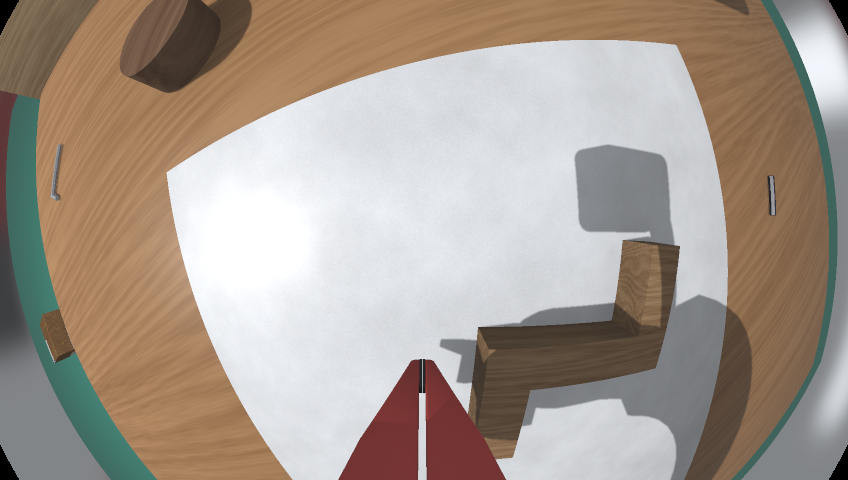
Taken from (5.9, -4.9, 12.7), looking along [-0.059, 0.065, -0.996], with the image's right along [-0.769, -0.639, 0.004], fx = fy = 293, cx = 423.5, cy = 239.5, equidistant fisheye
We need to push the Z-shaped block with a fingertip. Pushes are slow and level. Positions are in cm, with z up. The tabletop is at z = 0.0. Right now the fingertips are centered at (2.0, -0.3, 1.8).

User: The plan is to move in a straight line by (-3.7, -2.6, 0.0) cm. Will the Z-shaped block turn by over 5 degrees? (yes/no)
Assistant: no
